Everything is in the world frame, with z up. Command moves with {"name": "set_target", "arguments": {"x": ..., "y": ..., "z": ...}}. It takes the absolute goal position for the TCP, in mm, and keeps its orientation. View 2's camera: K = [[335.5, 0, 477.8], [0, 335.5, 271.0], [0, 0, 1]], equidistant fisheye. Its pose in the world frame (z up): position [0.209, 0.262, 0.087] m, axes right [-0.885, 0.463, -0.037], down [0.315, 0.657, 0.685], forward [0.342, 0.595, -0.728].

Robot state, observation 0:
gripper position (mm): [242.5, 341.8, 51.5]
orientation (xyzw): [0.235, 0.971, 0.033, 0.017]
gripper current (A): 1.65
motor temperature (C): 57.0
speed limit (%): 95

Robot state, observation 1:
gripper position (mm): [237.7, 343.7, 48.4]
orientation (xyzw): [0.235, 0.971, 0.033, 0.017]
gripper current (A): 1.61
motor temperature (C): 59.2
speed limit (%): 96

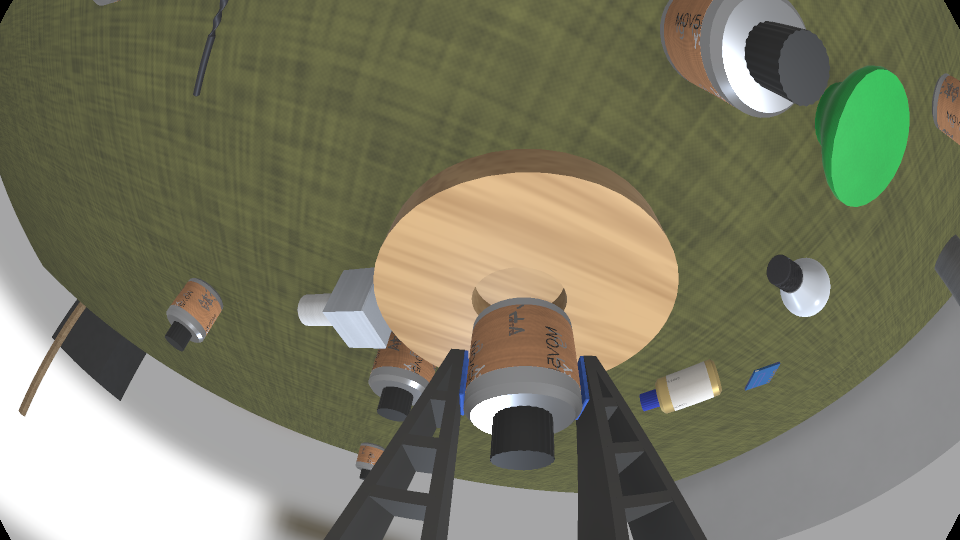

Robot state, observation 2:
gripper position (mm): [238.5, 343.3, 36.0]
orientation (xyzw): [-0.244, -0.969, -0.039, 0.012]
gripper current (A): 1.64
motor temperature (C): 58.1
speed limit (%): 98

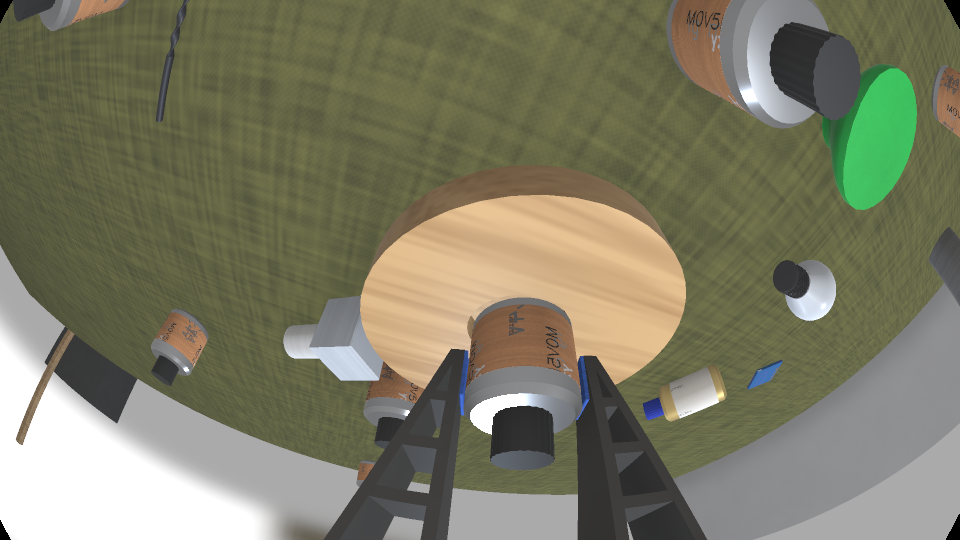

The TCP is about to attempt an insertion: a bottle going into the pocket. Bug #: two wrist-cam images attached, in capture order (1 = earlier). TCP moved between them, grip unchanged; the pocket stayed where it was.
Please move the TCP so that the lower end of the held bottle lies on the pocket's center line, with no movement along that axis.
{"name": "set_target", "arguments": {"x": 241.8, "y": 348.5, "z": 36.0}}
